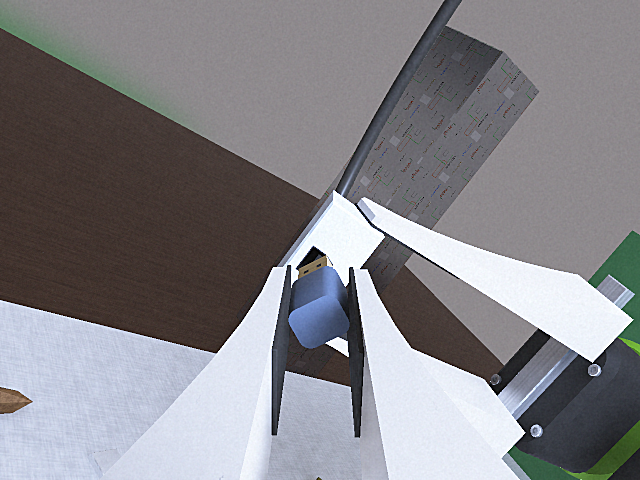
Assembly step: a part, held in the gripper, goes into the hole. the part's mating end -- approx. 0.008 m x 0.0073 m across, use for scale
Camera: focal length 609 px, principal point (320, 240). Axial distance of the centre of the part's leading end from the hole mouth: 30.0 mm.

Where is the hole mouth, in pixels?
(315, 265)
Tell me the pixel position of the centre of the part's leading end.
(319, 273)
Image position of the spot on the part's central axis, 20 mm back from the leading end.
(319, 302)
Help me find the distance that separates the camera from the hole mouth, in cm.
18.8 cm
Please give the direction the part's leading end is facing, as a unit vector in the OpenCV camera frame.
[0.00, -0.27, 0.96]
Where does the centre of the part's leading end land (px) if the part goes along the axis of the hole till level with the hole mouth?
(322, 241)
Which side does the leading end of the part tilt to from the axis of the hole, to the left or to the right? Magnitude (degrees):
2.1° left
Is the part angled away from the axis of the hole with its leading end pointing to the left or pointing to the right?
left
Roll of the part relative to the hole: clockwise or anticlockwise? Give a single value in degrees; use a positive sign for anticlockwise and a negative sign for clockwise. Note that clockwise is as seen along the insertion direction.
-26.8
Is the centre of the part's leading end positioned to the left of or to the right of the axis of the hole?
right
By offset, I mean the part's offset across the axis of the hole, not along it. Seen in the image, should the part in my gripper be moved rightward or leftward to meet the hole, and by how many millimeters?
Leftward, 1.3 mm
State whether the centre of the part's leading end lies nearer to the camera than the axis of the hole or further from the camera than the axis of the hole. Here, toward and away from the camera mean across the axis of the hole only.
nearer
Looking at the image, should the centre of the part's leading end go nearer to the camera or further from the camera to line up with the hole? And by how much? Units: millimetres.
7.7 mm further
